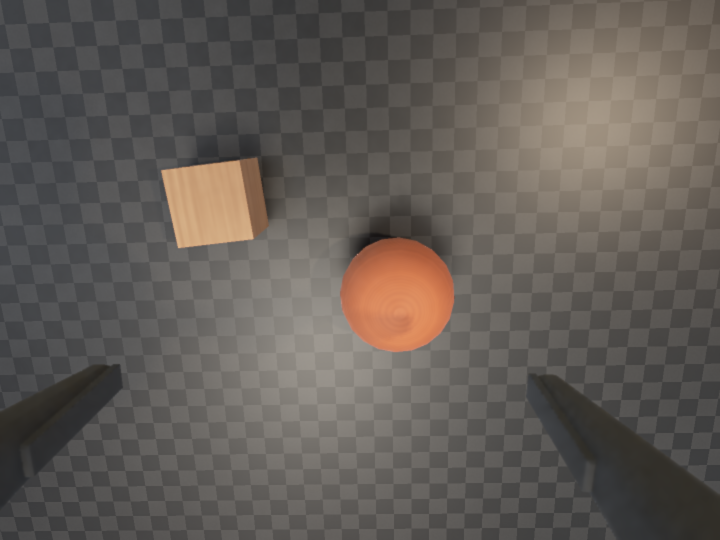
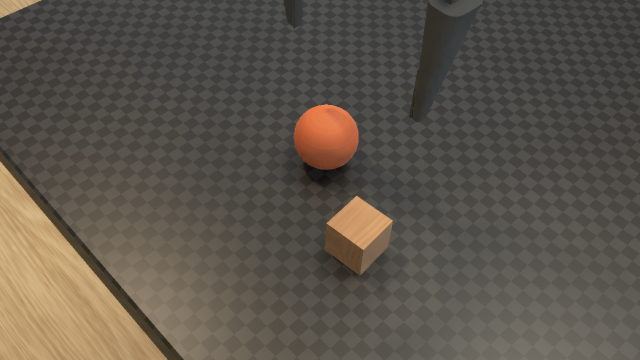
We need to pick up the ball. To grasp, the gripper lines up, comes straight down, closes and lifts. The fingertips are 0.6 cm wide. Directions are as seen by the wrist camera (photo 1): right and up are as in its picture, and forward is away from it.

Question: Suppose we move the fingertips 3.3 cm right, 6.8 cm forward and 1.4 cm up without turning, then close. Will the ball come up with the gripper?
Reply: Yes.
